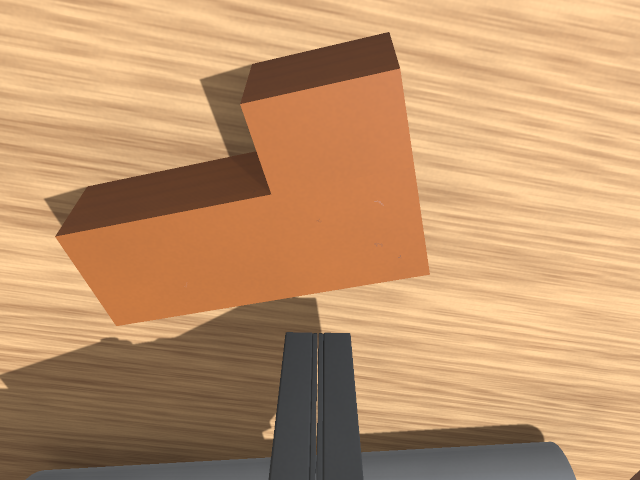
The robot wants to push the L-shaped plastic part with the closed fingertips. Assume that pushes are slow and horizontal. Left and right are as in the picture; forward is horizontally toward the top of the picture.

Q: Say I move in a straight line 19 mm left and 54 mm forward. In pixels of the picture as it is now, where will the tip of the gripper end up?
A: [215, 168]

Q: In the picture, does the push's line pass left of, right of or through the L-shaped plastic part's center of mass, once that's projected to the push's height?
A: Left of it

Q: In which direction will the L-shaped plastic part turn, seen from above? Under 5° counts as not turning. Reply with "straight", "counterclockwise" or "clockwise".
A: clockwise

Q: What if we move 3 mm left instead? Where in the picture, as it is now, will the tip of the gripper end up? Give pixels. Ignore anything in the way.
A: [304, 353]
